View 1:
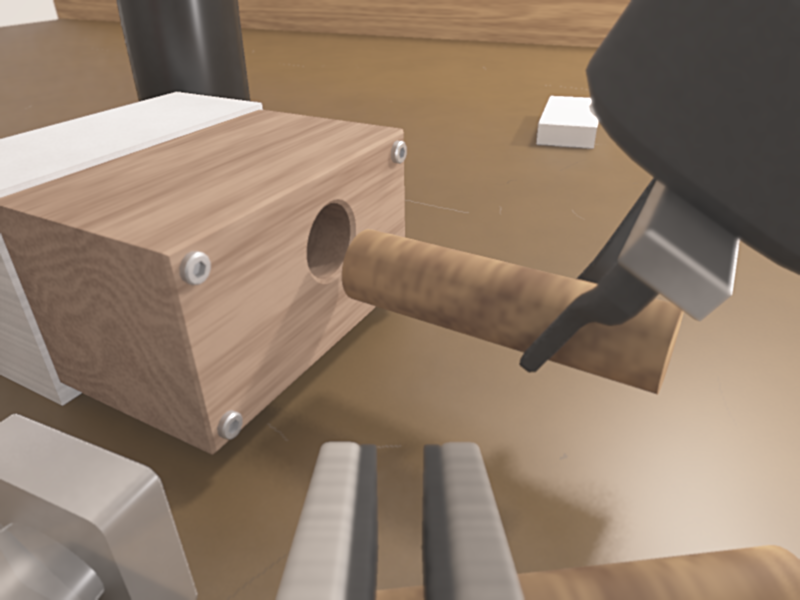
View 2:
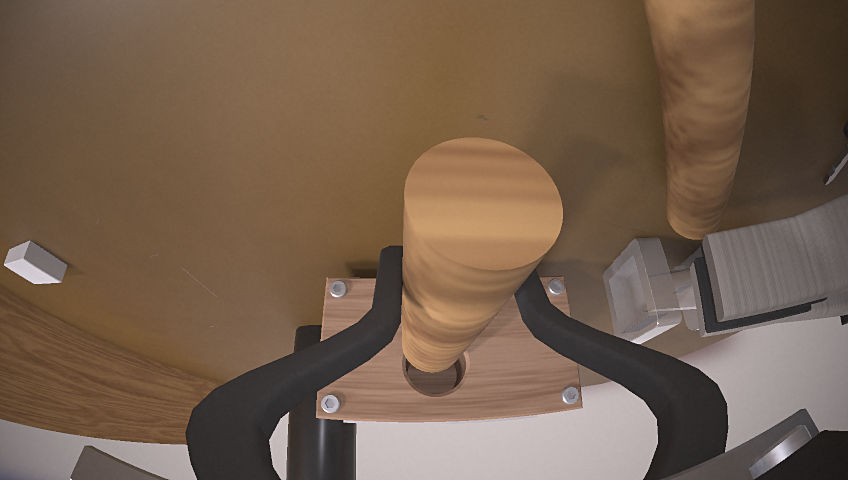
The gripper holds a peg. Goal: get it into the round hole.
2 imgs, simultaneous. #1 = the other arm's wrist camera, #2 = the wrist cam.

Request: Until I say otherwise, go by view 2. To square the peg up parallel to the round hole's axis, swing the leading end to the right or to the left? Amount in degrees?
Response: 2 degrees right

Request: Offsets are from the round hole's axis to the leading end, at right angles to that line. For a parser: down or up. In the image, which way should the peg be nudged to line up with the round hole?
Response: down

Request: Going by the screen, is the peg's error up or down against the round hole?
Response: The error is up on the screen.

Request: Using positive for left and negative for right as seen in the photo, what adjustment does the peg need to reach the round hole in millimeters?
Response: -1.7 mm

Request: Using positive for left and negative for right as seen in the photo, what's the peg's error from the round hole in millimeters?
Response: +1.7 mm
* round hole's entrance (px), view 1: x=332, y=242
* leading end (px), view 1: x=362, y=264
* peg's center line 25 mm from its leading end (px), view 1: x=444, y=287
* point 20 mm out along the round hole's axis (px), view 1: x=396, y=257
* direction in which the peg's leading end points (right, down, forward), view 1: [-0.85, -0.26, 0.45]
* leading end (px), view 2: x=432, y=342
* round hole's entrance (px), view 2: x=436, y=363
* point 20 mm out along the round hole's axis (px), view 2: x=439, y=352
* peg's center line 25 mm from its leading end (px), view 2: x=440, y=322
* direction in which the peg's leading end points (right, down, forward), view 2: [-0.06, 0.49, 0.87]
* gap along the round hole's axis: 8.3 mm
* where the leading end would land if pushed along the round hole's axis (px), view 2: x=431, y=347
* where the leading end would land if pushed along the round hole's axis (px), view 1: x=337, y=258

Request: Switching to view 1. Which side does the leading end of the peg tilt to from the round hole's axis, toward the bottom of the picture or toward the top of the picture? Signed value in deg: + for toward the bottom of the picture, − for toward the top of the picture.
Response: -1

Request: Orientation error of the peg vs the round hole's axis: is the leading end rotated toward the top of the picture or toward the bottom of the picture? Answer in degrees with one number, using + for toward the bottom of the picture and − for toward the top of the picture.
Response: -1

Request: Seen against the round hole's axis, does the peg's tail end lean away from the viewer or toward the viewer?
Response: toward

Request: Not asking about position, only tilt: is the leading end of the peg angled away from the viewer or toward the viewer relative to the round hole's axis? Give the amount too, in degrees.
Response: 2 degrees away
